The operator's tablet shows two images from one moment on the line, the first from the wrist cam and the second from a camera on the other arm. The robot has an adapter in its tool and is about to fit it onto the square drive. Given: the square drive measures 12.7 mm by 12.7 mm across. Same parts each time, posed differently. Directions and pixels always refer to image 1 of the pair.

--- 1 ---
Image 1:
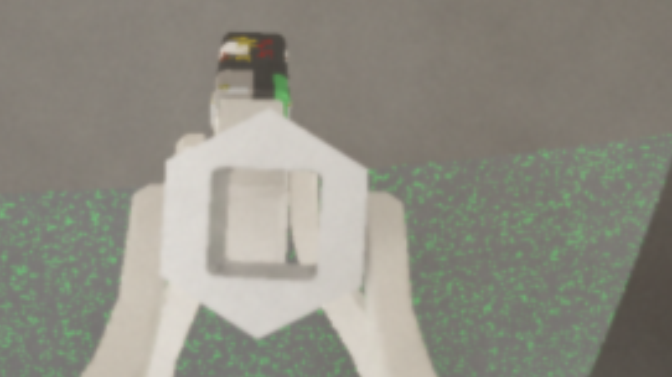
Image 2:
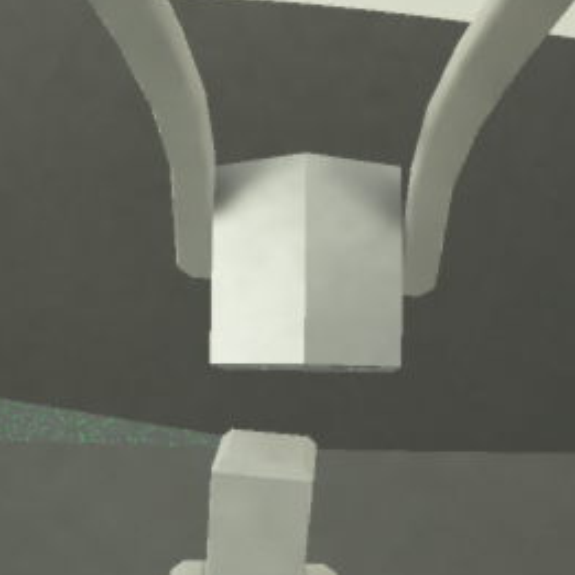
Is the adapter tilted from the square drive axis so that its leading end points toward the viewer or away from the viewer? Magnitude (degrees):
away, 19°

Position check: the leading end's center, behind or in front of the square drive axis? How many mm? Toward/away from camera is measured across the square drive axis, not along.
in front, 5.4 mm

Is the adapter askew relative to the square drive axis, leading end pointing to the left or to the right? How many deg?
right, 4°

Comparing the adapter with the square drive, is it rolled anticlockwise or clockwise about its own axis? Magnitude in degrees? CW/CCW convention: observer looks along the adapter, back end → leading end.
0°

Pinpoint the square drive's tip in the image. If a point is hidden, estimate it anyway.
(244, 228)

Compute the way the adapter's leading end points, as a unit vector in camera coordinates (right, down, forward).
[0.12, 0.22, 0.97]

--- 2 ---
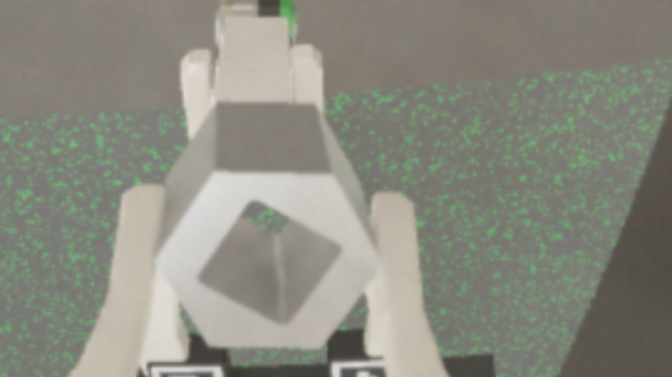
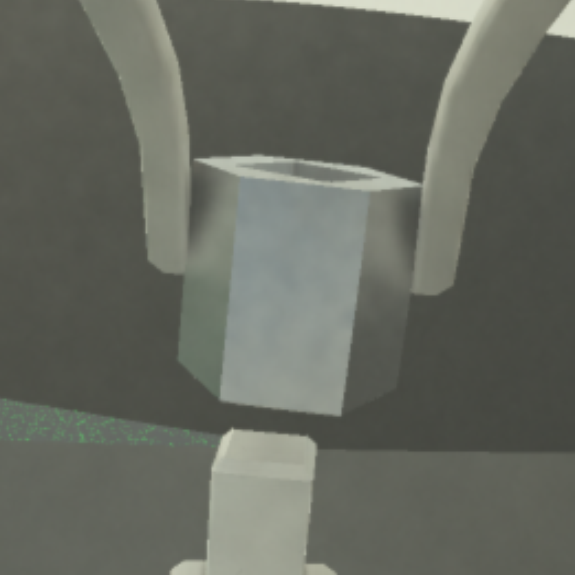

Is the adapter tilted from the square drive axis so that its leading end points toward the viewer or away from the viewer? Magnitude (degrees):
toward, 1°

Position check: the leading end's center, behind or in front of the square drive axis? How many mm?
behind, 1.6 mm

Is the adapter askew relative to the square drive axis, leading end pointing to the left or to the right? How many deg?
left, 2°

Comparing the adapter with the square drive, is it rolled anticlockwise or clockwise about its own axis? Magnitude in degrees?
clockwise, 30°

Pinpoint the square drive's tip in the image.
(251, 143)

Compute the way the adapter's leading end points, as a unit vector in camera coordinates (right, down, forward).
[0.02, -0.19, 0.98]

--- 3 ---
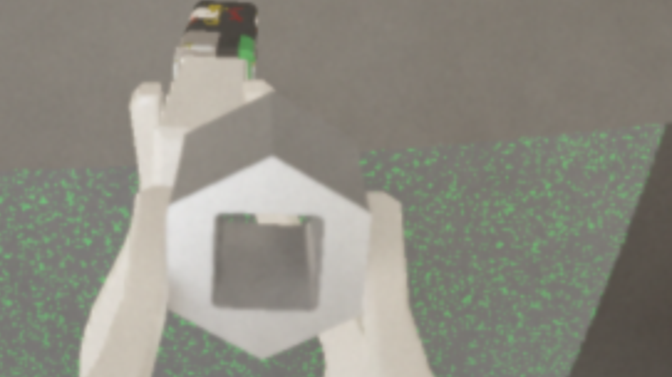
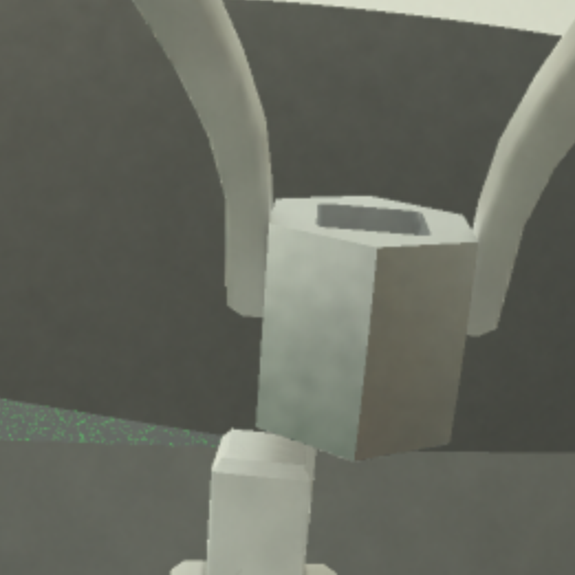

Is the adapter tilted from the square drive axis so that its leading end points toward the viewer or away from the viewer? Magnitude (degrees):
toward, 4°

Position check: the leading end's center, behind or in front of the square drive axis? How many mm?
in front, 1.6 mm

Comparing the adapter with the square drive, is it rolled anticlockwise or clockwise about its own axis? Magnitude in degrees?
anticlockwise, 1°

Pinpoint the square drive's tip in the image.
(195, 173)

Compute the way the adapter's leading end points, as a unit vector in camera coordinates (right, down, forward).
[0.06, -0.18, 0.98]

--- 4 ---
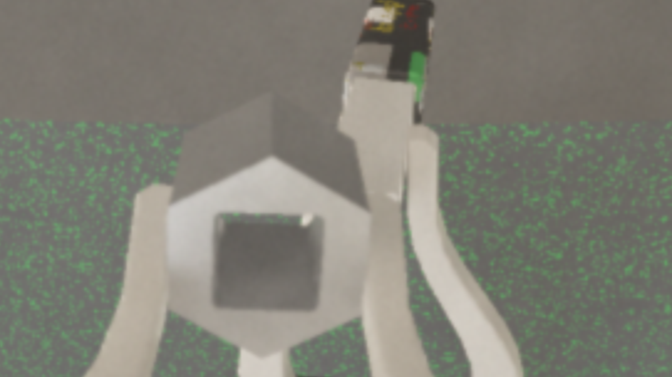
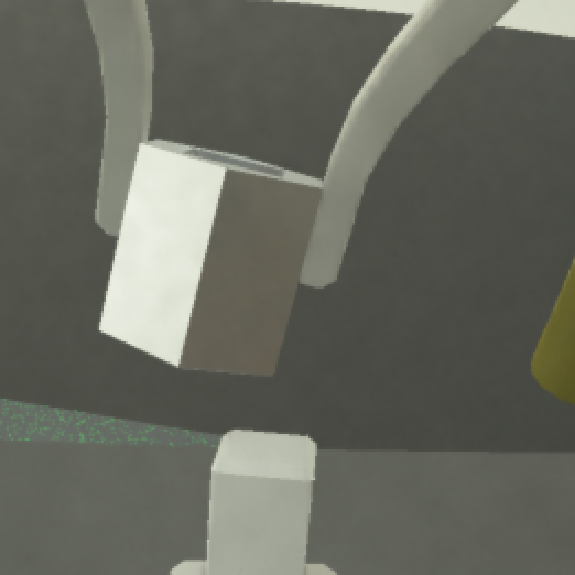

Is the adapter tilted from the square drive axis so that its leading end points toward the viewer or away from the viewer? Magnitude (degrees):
away, 4°

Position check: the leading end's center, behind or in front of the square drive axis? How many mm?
in front, 8.2 mm

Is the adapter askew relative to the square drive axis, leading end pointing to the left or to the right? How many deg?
left, 10°

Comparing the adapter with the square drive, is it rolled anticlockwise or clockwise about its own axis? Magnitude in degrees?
anticlockwise, 1°

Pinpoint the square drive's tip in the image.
(352, 231)

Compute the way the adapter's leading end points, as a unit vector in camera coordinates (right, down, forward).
[0.06, -0.18, 0.98]
